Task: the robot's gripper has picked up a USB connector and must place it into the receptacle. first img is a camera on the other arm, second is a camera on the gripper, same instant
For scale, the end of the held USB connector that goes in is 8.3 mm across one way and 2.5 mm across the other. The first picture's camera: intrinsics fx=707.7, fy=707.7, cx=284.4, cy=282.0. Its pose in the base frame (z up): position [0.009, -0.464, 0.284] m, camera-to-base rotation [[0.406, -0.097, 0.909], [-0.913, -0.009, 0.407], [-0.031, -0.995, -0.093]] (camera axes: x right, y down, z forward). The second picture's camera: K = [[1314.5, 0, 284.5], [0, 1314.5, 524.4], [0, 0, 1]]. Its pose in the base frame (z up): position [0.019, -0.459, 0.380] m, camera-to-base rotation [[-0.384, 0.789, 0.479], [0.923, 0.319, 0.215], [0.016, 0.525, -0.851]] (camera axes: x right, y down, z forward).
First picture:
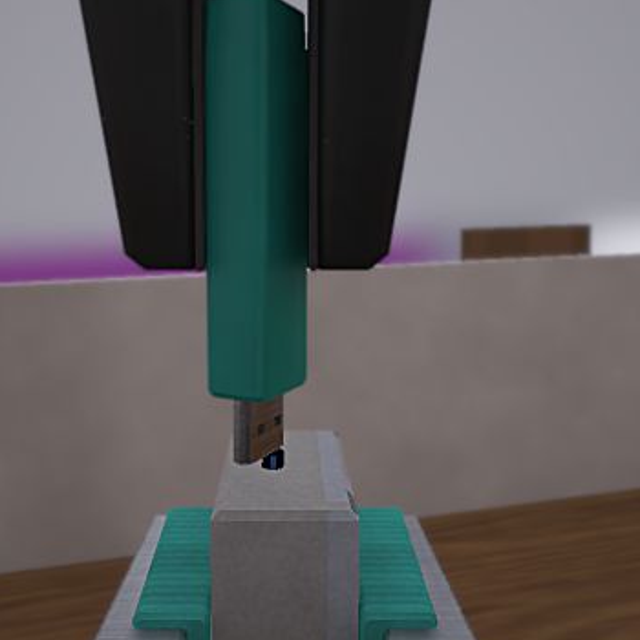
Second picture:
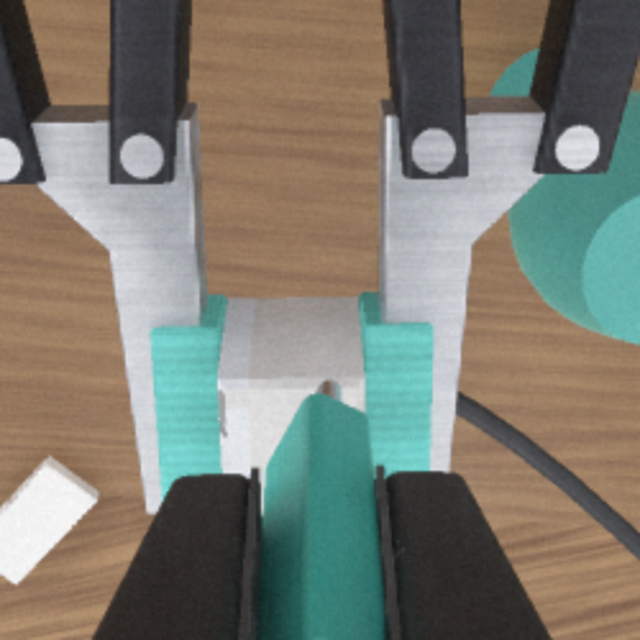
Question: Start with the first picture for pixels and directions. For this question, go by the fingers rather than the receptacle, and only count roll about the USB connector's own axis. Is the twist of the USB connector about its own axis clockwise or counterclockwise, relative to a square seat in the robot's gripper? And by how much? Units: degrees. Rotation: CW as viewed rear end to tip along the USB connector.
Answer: clockwise, 28°
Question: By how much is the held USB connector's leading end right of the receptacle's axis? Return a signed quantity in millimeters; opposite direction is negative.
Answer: -1.6
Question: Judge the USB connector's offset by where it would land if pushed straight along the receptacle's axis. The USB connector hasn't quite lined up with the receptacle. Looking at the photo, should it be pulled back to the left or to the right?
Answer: It should be pulled back to the right.
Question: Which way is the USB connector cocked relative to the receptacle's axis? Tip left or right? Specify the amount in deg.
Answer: 0°
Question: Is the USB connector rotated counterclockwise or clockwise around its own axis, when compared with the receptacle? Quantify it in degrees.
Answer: clockwise, 28°
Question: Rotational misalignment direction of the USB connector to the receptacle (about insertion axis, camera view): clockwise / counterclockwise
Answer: clockwise
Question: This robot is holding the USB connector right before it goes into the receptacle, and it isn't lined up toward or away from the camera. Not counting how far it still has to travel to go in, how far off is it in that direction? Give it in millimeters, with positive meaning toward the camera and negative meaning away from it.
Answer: +16.9 mm
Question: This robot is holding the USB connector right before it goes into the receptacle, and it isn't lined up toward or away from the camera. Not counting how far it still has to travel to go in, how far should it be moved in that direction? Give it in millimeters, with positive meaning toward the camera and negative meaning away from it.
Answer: -16.9 mm
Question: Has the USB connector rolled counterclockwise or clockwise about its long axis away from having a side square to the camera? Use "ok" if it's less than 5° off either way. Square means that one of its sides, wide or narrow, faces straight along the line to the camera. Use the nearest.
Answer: clockwise
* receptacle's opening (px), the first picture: x=273, y=458
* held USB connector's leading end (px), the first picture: x=259, y=453
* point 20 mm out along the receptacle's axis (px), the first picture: x=273, y=306
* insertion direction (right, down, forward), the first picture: [0.00, 1.00, 0.09]
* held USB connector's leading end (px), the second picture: x=316, y=412
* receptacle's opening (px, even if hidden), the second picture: x=307, y=520
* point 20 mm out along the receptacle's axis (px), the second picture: x=307, y=624
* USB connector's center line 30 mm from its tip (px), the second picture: x=318, y=576
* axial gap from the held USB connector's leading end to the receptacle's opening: 6.3 mm
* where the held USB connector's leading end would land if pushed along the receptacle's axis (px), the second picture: x=316, y=385
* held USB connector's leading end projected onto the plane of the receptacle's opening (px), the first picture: x=259, y=511
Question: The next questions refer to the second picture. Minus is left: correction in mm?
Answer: -1.0 mm
